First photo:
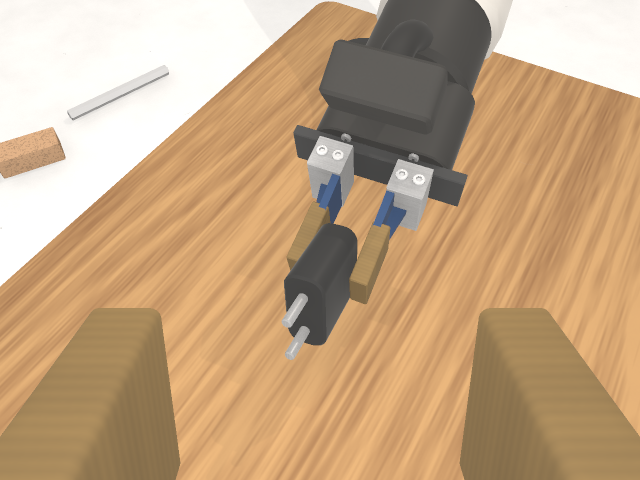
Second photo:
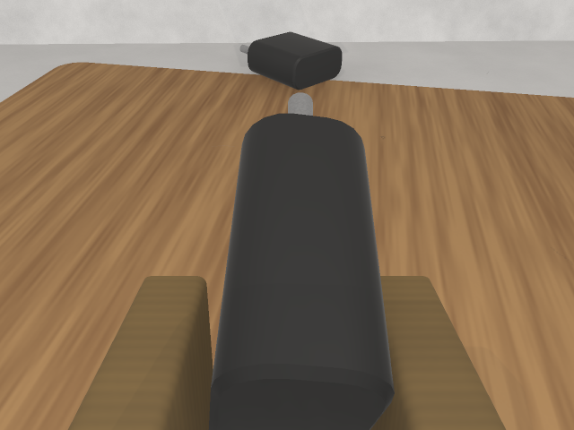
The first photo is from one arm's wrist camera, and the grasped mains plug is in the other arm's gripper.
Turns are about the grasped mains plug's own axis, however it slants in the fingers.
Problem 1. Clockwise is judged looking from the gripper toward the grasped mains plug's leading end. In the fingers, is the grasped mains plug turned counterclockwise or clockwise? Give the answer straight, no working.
clockwise
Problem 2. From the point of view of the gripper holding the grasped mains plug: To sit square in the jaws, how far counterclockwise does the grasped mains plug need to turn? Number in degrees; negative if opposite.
+7.6
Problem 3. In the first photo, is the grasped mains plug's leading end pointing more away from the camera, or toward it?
toward
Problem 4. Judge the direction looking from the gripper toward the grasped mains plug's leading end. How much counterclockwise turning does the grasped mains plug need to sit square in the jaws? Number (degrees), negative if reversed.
+7.6
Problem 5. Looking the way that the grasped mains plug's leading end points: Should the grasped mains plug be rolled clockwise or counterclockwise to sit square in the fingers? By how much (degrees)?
counterclockwise, 7.6 degrees
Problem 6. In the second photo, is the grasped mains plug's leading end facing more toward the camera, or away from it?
away
